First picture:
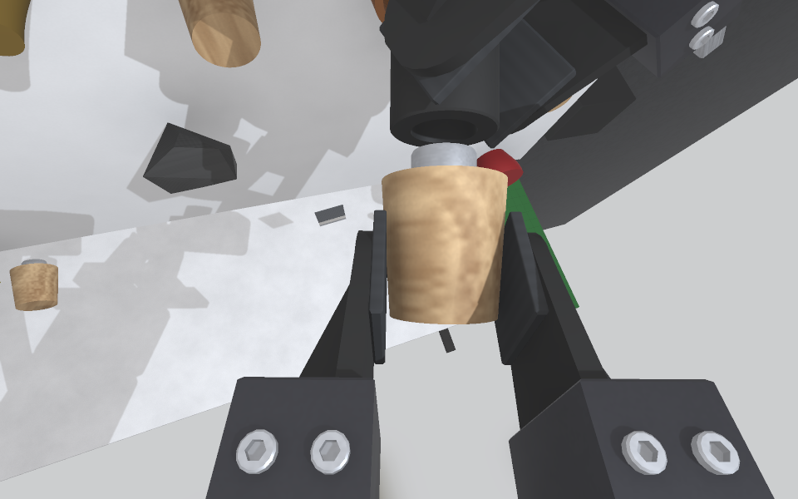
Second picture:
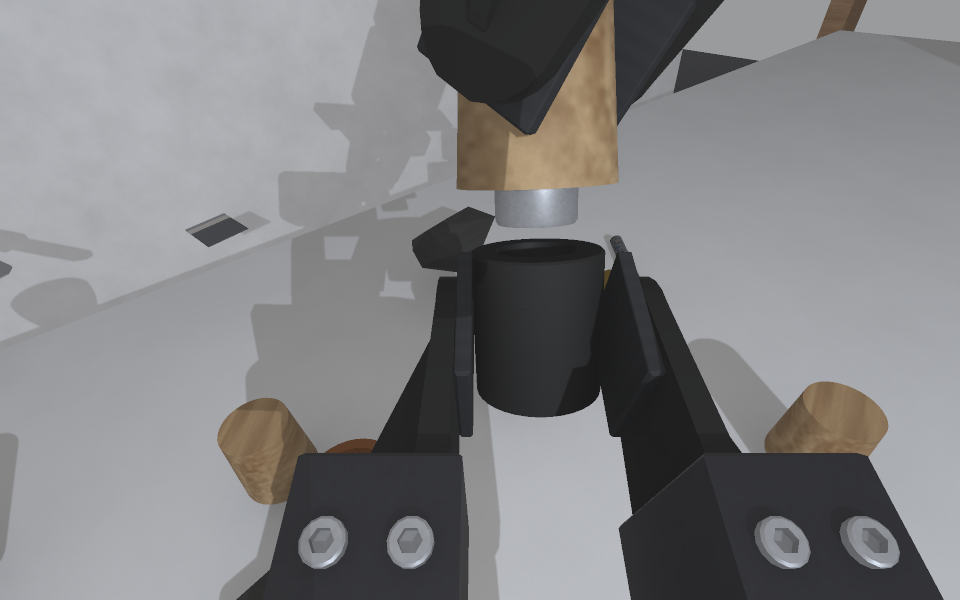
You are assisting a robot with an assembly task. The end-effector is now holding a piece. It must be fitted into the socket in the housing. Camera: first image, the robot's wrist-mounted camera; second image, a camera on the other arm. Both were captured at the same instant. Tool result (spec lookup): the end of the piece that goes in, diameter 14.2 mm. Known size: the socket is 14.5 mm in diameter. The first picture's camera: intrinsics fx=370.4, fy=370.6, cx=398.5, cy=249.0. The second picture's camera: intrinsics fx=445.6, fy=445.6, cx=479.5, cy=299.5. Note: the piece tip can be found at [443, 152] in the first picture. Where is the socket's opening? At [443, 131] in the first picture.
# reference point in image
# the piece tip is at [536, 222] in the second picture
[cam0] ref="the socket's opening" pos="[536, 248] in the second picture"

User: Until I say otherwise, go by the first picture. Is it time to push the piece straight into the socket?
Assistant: Yes. It's lined up and straight, so guide it straight in.

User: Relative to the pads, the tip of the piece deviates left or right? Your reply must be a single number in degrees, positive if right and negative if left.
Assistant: 0.0
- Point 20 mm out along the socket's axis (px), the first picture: [443, 223]
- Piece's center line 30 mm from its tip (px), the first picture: [442, 290]
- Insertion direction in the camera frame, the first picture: [0.01, -1.00, 0.04]
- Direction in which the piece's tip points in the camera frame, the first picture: [0.01, -1.00, 0.04]
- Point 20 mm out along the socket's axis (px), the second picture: [535, 128]
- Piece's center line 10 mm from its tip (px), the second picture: [535, 162]
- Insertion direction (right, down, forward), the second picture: [0.05, 0.96, 0.29]
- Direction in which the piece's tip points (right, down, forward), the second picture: [0.05, 0.96, 0.29]
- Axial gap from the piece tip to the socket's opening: 5 mm
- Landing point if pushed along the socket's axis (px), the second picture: [536, 248]
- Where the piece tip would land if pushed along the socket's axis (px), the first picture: [443, 131]
